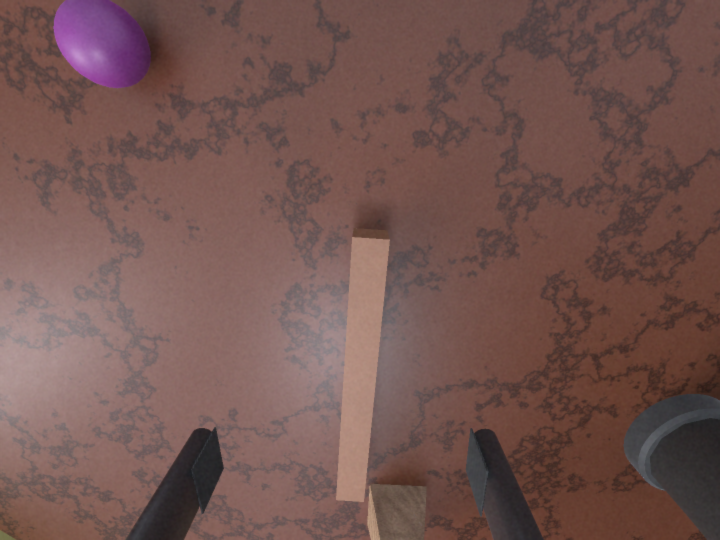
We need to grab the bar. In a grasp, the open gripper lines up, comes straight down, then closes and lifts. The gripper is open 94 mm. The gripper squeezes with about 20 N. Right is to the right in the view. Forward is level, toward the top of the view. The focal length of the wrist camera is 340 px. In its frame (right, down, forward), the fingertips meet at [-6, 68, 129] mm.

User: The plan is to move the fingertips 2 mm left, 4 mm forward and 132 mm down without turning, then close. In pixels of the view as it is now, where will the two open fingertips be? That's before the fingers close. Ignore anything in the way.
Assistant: [289, 298] and [415, 297]

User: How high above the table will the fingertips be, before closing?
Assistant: 6 mm

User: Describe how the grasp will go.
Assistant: It's held firmly, and lifts cleanly.

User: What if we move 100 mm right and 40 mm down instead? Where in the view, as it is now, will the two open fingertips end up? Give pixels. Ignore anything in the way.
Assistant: [456, 384] and [653, 384]

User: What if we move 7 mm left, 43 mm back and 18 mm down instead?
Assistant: [233, 487] and [432, 488]

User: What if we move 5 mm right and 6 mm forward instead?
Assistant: [230, 436] and [482, 437]

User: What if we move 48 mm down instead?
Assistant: [258, 371] and [441, 371]
